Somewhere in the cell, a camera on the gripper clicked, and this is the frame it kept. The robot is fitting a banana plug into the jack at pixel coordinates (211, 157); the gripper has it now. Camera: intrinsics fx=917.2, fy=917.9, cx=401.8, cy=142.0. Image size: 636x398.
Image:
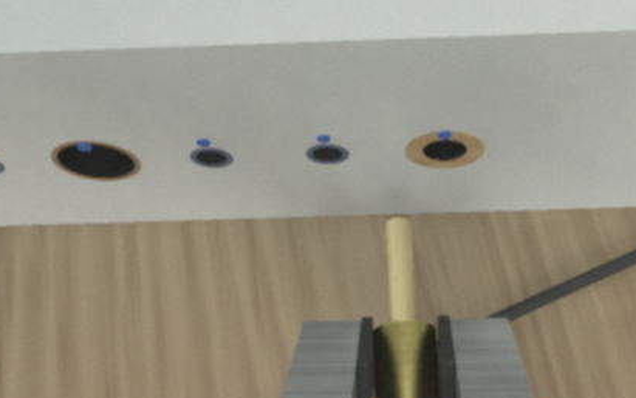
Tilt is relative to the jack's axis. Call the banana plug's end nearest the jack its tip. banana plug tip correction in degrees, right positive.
2.1

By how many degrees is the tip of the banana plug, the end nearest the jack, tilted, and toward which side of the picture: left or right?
2.1° to the left

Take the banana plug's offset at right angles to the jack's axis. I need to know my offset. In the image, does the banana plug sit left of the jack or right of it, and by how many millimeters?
Right of it, 29 mm

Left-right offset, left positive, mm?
-29 mm

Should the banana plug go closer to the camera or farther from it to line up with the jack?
Closer

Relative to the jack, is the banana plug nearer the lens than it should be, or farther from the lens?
Farther
